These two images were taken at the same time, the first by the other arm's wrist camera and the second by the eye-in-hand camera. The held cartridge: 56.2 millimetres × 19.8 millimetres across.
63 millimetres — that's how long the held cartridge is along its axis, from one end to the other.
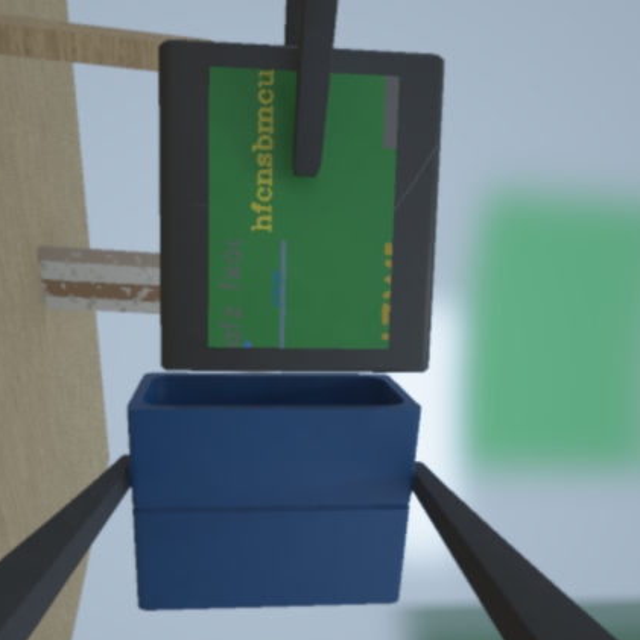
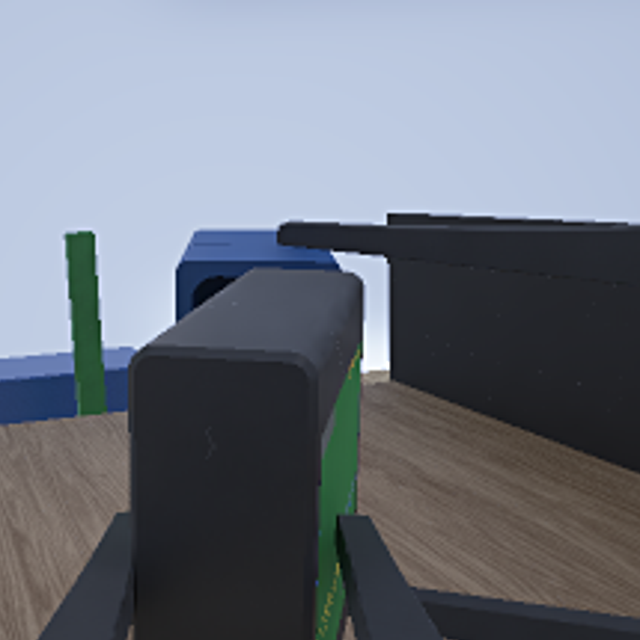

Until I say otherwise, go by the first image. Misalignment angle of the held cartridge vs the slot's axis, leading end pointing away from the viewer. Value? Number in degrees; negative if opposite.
-10.6
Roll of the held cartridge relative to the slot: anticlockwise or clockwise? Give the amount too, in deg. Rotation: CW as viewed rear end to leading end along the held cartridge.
0.0°
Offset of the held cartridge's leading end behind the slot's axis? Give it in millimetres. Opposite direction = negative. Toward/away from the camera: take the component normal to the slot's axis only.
-6.4
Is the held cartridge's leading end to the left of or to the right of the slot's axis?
right
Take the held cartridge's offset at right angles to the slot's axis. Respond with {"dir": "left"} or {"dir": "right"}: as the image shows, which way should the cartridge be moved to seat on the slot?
{"dir": "left"}
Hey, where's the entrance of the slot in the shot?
(272, 389)
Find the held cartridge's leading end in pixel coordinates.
(292, 368)
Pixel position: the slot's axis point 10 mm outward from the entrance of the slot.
(274, 348)
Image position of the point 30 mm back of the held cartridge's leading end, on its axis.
(295, 229)
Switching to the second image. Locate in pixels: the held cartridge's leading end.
(299, 438)
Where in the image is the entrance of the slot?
(256, 445)
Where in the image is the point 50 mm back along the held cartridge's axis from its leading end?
(241, 560)
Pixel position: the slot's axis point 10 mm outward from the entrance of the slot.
(257, 464)
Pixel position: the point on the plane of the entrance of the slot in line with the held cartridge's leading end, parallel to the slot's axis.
(297, 425)
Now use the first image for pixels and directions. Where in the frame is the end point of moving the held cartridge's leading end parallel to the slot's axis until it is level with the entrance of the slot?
(291, 398)
